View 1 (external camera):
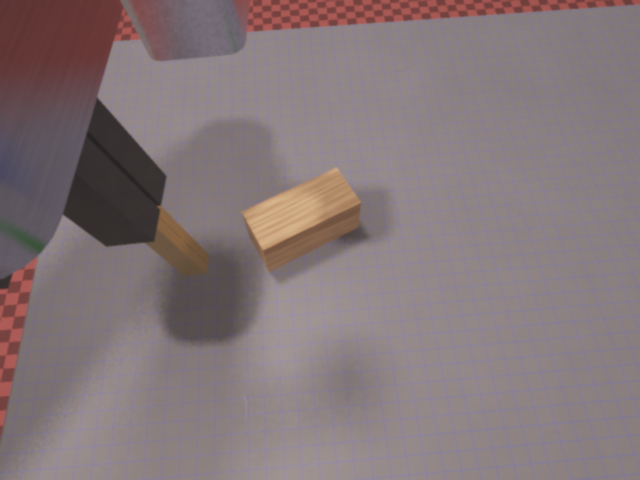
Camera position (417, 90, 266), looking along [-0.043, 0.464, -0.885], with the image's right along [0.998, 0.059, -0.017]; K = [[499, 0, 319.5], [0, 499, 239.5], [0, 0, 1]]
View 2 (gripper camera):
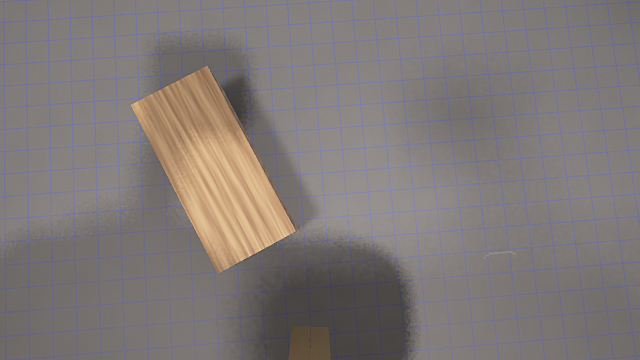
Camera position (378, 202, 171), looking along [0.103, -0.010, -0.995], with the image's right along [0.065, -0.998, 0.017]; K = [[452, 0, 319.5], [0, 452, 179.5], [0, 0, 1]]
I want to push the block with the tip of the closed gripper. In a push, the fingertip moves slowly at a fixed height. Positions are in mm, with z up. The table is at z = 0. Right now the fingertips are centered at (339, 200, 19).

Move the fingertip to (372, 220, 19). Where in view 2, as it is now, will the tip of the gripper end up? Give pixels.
(255, 239)

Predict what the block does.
It slides along with almost no turn.

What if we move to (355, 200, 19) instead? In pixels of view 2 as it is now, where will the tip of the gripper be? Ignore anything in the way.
(313, 295)
